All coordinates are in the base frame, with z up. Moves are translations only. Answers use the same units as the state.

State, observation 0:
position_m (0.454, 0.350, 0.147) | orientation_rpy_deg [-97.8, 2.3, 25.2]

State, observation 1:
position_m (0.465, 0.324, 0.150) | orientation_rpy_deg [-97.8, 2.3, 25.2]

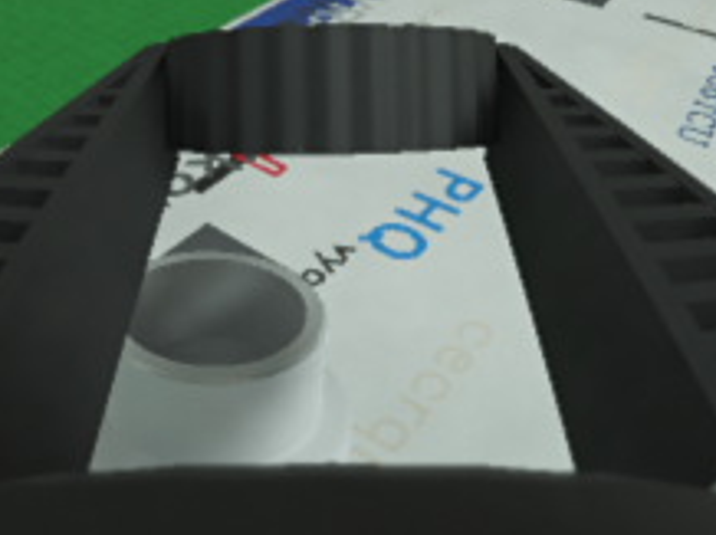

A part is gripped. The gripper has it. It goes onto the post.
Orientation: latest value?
[-97.8, 2.3, 25.2]
